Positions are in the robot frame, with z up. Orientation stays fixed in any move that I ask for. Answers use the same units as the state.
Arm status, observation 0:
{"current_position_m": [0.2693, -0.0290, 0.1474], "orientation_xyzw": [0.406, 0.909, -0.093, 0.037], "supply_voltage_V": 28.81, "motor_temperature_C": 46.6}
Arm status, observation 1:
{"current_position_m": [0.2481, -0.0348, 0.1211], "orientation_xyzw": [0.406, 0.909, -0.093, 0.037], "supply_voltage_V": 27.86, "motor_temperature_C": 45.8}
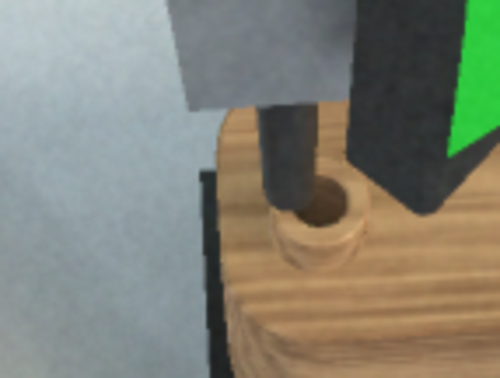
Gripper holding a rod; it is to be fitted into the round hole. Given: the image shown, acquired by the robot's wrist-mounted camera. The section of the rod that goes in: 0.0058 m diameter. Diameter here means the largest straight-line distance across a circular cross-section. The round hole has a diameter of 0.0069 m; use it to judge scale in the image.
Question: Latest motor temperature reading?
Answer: 45.8 C
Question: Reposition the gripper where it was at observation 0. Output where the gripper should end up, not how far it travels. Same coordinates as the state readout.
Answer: [0.2693, -0.0290, 0.1474]
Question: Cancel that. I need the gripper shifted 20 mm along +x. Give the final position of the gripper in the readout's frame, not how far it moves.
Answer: [0.2681, -0.0348, 0.1211]
